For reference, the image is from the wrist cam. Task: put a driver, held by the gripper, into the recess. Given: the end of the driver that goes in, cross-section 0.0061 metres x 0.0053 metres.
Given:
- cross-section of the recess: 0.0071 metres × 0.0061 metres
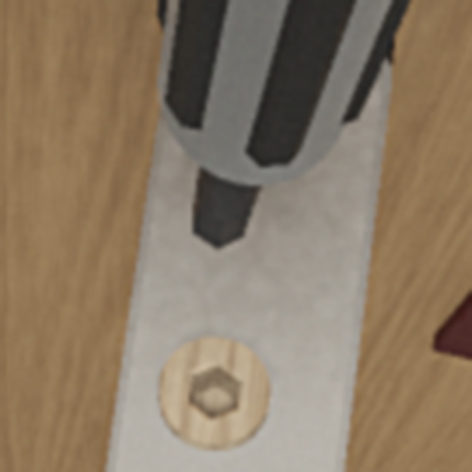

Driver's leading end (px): (218, 221)
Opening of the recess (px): (214, 390)
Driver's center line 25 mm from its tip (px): (242, 134)
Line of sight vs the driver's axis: 17.9°
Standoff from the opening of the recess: 43.9 mm
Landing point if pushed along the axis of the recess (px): (211, 391)

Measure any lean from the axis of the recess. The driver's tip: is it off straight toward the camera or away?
Away, by 10.1°.

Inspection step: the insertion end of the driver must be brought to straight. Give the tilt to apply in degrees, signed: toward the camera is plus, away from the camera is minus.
10.1°

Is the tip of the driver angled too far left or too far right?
Too far left

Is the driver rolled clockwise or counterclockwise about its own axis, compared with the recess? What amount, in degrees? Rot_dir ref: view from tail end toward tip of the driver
5.5° counterclockwise
